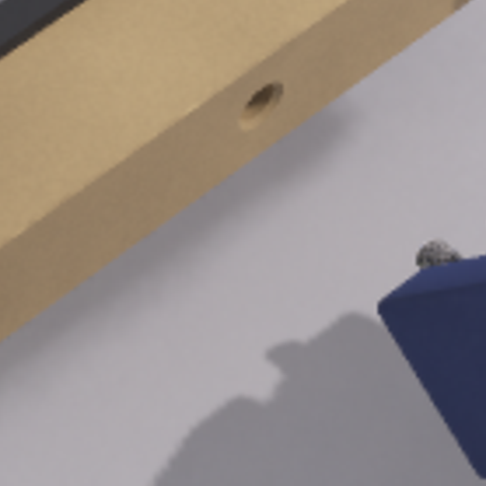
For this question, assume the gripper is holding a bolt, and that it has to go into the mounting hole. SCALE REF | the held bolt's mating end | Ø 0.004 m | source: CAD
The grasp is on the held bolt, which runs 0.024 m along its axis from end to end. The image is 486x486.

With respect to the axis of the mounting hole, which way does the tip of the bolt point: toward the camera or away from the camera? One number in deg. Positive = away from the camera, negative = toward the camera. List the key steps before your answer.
If it were straight, the bolt would be seen about 69° from end-on
It's seen about 67° from end-on
Its back end leans 69 - 67 = 2° toward the camera, so its tip points away from the camera
Final answer: 2
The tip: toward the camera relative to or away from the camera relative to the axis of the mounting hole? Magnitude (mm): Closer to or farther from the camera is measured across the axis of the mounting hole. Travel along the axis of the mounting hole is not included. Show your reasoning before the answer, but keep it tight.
Tip at [426, 250], mounting hole at [261, 106]
Gap along the axis ≈ 27.2 mm
Pushed straight in, it lands at [261, 106]
Its miss has a component of 0.0 px toward the camera
Scale that way ≈ 3.57 px/mm
Offset = 0.0 / 3.57 = 0.0 mm
Final answer: 0.0 mm
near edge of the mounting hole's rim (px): [253, 99]
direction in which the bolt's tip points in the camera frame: [-0.66, -0.62, 0.43]
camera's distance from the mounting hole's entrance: 41.5 cm
